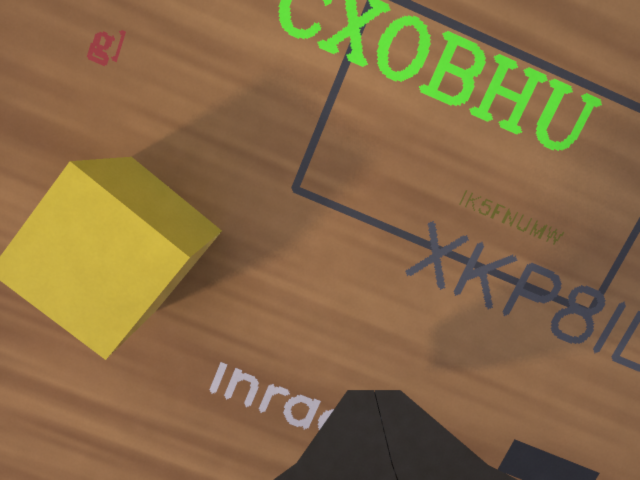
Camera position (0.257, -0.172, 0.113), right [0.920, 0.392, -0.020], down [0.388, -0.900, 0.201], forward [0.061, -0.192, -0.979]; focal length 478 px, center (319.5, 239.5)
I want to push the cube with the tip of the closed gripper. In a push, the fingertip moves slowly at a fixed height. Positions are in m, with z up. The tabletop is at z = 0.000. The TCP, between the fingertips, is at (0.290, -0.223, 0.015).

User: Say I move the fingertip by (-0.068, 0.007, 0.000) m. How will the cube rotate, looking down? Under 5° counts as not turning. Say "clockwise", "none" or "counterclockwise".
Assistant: clockwise
